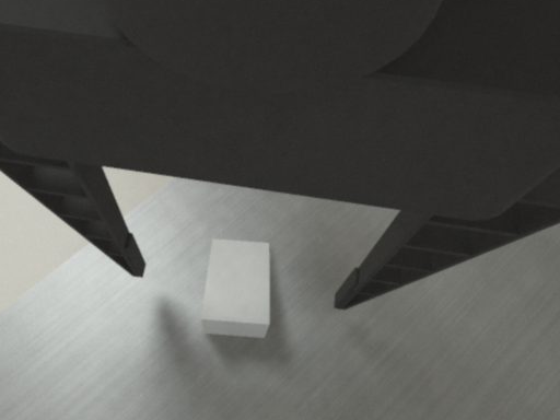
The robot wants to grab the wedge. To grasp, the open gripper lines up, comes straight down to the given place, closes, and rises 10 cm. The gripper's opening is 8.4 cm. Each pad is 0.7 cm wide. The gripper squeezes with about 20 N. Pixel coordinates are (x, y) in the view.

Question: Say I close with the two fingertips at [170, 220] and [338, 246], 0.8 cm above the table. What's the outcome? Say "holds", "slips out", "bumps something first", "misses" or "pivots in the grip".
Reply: misses
